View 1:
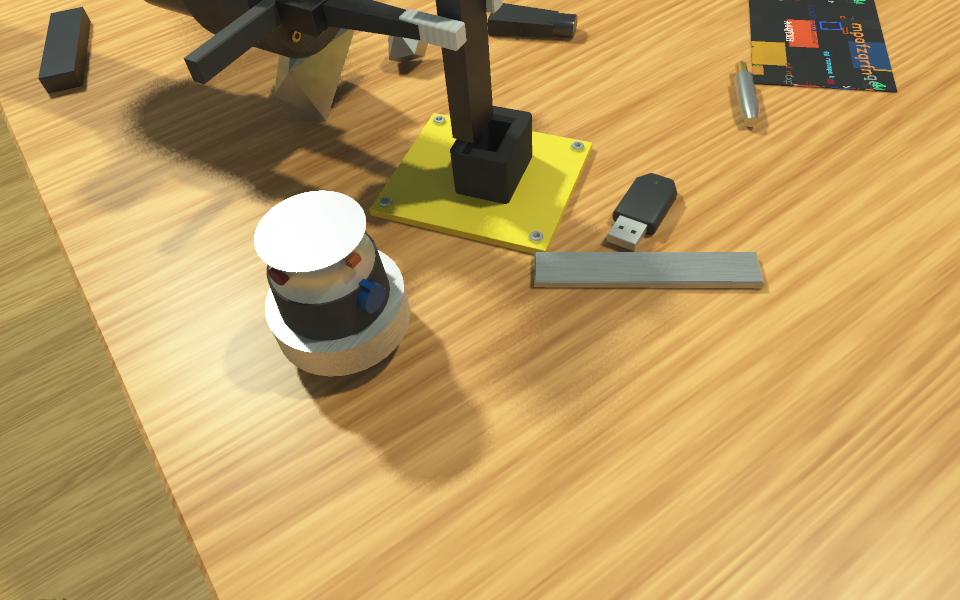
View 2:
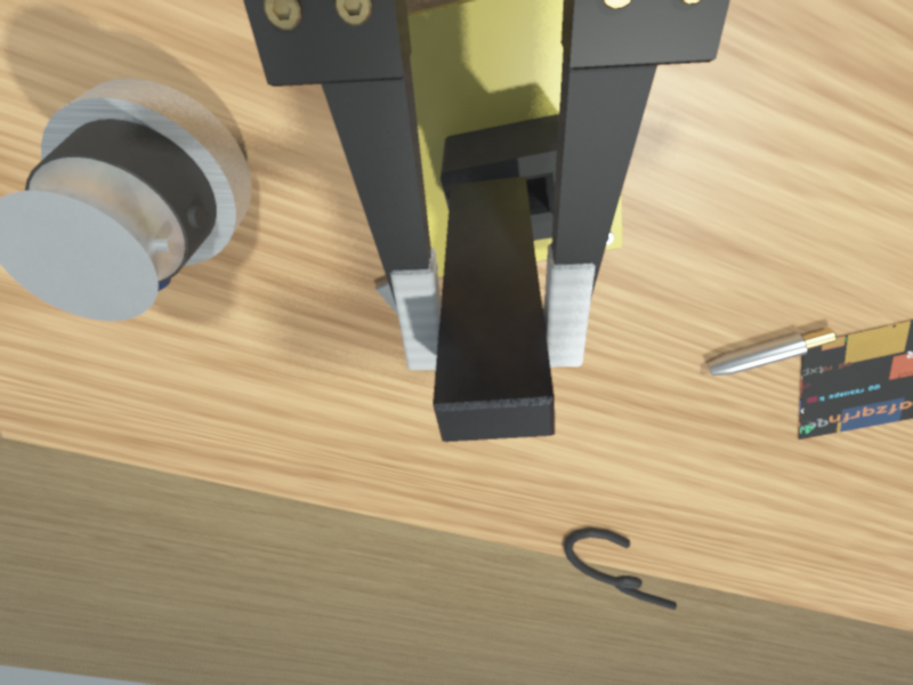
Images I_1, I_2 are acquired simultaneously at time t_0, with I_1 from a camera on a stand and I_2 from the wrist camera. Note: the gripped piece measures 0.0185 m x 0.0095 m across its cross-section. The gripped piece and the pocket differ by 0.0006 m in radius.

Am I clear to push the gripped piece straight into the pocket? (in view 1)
No. Turn the gripped piece 4.7° counterclockwise, as seen from its back end. Shift the gripped piece 7 mm right and 2 mm away from the camera. Then guide it straight in.

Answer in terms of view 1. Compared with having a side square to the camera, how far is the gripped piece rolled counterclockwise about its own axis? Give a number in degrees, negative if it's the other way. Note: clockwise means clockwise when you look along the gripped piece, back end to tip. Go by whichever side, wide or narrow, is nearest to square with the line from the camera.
-29.7

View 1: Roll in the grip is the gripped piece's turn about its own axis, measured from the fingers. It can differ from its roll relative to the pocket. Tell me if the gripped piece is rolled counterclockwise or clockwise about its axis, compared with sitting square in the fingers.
Counterclockwise
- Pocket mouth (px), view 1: x=491, y=132
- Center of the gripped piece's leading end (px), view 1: x=473, y=128
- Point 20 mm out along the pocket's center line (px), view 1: x=488, y=90
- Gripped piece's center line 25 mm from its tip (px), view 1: x=468, y=75
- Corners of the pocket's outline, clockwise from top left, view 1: x=488, y=115, x=511, y=119, x=495, y=149, x=471, y=144
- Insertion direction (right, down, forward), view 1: [0.07, 0.62, 0.78]
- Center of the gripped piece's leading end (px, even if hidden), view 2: x=489, y=196
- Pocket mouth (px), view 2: x=511, y=204
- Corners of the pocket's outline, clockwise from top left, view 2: x=471, y=193, x=546, y=179, x=550, y=215, x=479, y=227
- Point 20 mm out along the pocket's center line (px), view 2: x=515, y=246
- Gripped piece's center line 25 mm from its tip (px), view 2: x=490, y=251
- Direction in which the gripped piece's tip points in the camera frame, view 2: [0.02, -0.68, 0.73]
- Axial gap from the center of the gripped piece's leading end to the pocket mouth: 4 mm
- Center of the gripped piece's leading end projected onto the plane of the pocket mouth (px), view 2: x=489, y=188
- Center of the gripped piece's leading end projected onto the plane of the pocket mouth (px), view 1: x=474, y=136

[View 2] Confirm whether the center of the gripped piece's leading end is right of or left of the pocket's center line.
Left

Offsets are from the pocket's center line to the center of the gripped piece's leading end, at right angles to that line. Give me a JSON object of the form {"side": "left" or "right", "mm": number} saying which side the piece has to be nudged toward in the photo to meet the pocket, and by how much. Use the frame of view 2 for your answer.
{"side": "right", "mm": 6}
